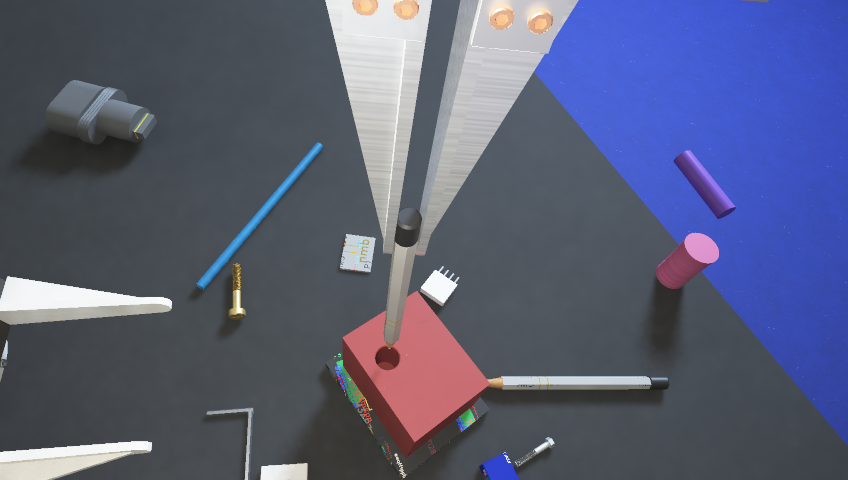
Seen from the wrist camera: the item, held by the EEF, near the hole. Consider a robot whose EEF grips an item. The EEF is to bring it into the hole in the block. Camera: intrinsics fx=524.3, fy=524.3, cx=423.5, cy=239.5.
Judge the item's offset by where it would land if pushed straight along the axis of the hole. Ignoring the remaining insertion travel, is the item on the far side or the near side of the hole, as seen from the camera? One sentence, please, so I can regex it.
It is on the far side.

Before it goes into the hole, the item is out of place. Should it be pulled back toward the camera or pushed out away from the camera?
Pulled back

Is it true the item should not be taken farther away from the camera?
Yes

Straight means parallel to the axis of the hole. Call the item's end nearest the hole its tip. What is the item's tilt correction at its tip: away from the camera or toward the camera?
The tip needs 2.1° toward the camera.
